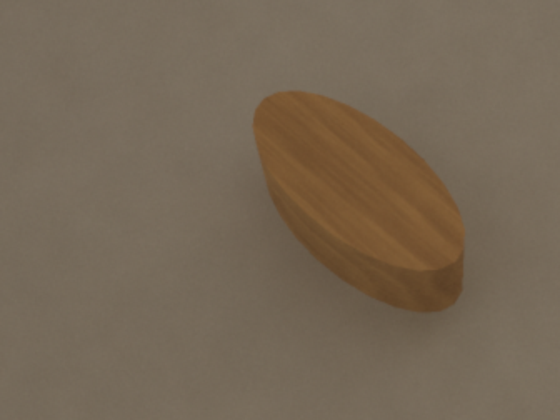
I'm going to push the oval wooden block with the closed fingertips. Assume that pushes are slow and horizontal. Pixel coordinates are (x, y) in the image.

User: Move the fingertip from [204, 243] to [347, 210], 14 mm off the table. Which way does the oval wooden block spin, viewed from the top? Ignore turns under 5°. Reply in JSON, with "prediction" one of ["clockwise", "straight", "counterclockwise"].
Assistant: {"prediction": "straight"}
